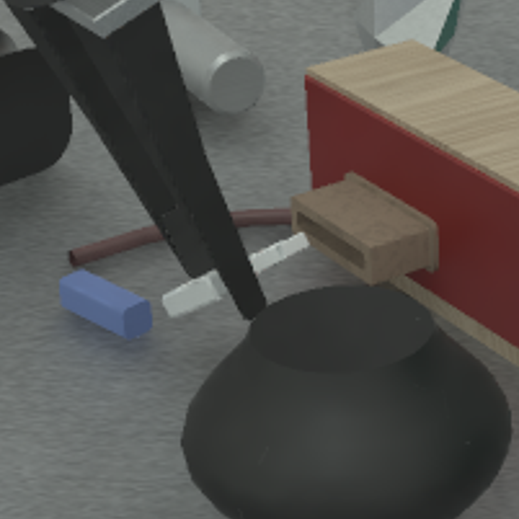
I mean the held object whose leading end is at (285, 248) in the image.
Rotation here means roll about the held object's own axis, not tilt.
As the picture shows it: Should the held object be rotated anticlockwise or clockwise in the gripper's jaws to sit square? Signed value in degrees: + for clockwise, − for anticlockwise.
32
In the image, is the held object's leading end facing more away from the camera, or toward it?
Away
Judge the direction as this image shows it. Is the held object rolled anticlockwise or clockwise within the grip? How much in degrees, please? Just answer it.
Anticlockwise, 32 deg
